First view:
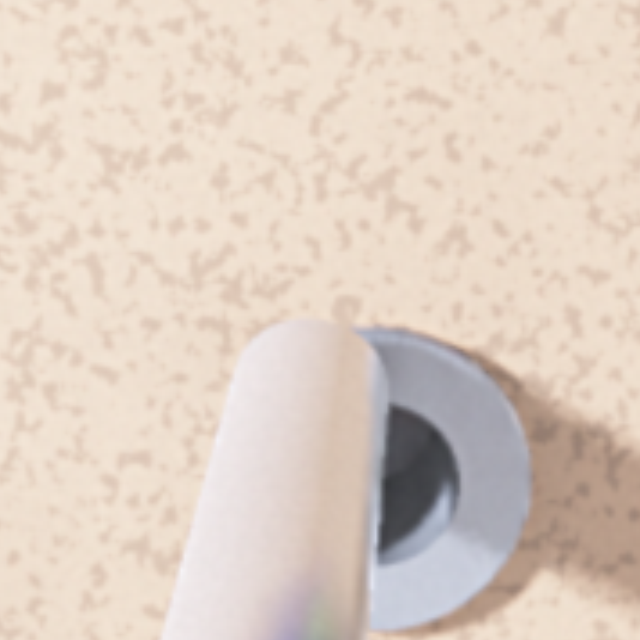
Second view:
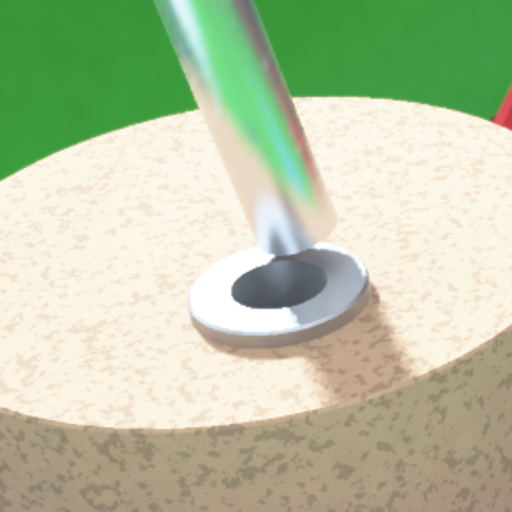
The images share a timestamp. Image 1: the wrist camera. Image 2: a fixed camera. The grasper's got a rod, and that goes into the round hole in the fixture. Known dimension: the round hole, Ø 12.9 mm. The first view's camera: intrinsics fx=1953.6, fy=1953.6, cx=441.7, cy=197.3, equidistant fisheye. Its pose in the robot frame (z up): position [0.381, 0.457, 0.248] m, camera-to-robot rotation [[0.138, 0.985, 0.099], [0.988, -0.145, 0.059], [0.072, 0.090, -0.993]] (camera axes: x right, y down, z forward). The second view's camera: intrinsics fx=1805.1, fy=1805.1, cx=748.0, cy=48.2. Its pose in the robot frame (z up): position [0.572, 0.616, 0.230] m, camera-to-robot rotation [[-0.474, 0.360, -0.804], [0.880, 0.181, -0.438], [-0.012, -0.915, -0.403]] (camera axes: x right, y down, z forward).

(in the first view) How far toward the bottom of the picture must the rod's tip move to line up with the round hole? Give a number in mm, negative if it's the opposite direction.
+8.0
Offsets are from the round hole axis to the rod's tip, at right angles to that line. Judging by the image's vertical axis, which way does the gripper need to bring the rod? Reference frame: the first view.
Down
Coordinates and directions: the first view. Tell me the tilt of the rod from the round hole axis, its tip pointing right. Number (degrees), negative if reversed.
+4
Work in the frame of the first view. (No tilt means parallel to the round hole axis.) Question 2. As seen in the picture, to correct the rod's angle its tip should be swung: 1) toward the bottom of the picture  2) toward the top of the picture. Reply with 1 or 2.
1
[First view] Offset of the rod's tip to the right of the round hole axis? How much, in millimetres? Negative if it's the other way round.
-4.9
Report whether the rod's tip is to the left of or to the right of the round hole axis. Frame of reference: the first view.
Left
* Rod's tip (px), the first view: (310, 391)
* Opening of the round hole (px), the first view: (375, 485)
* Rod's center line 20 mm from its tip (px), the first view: (289, 511)
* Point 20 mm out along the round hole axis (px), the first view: (387, 555)
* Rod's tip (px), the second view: (297, 229)
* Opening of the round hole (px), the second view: (279, 284)
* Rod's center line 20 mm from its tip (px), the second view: (249, 111)
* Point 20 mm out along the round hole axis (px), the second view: (261, 153)
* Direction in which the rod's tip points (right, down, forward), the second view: [0.20, 0.84, 0.50]
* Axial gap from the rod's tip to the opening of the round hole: 3.3 mm
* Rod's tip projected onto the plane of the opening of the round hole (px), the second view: (300, 249)
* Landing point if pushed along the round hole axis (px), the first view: (310, 383)
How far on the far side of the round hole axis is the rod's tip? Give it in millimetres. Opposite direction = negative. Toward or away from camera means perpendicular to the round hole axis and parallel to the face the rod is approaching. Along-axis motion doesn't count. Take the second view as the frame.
+8.7
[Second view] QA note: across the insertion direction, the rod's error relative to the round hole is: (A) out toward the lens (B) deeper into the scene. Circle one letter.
B
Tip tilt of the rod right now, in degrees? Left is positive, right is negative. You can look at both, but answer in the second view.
-12°
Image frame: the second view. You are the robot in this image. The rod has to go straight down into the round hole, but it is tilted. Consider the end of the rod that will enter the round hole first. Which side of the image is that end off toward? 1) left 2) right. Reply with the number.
2
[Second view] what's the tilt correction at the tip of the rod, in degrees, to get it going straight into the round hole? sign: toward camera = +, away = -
+4°
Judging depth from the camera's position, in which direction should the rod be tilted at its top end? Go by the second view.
Away from the camera's position
